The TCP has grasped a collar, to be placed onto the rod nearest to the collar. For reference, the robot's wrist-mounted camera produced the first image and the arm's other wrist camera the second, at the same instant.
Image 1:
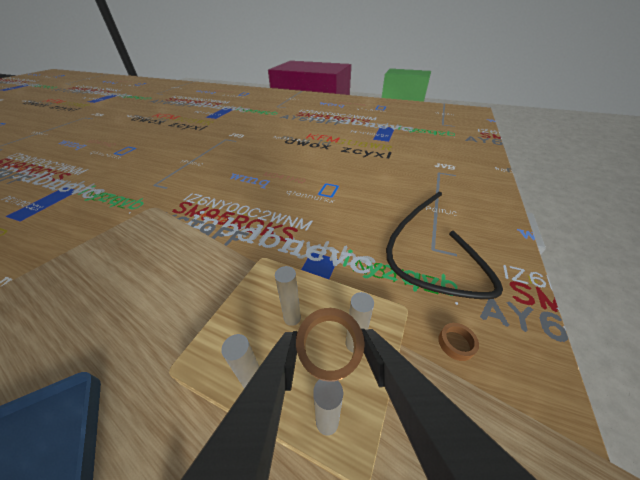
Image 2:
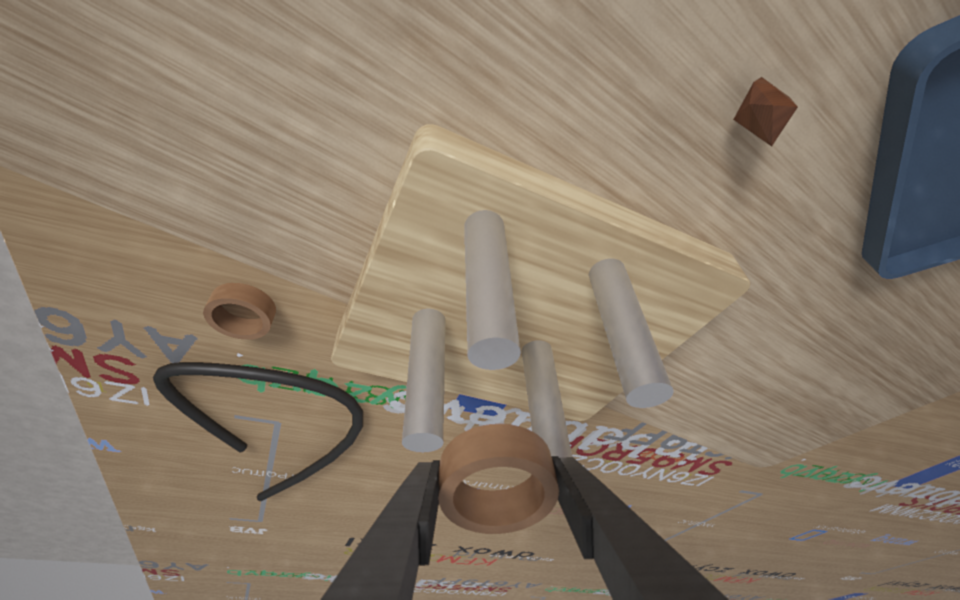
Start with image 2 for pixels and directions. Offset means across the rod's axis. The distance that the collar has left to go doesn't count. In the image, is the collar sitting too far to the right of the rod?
No

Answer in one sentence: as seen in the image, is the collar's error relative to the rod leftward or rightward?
Its error is leftward.
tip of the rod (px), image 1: (328, 392)
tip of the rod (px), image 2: (494, 354)
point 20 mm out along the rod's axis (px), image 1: (328, 376)
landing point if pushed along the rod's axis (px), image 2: (490, 378)
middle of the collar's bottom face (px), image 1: (329, 345)
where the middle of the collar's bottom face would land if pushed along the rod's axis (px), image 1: (328, 367)
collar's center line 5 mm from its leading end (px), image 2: (497, 480)

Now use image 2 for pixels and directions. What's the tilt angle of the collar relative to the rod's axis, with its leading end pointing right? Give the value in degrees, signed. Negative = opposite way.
-1

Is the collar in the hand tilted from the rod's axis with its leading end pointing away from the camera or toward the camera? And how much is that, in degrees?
away, 15°

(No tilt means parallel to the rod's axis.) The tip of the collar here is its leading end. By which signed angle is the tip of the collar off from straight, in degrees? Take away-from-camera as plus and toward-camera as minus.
+15°
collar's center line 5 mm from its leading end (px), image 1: (329, 343)

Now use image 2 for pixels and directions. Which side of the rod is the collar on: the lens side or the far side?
the far side
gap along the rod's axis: 23.8 mm
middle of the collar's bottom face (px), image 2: (495, 462)

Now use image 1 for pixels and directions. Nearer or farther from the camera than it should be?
farther

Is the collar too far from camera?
Yes
